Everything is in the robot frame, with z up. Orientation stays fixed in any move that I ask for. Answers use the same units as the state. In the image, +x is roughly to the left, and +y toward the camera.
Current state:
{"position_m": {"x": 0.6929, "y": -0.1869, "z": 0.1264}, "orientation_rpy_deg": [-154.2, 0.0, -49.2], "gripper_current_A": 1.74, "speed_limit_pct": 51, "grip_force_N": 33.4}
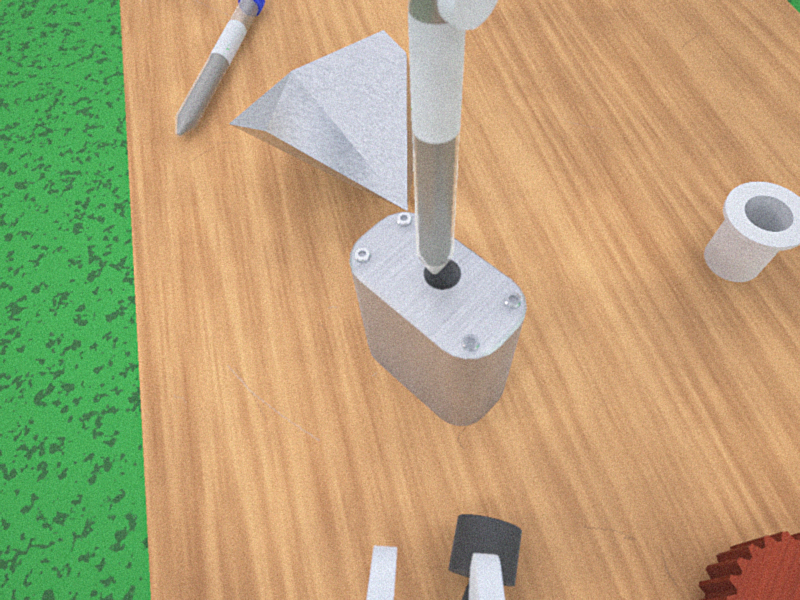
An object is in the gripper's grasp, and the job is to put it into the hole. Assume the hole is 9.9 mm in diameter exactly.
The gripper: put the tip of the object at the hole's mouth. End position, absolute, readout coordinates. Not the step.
{"x": 0.6910, "y": -0.1860, "z": 0.1262}

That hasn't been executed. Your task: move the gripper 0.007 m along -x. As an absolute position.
{"x": 0.6859, "y": -0.1869, "z": 0.1264}
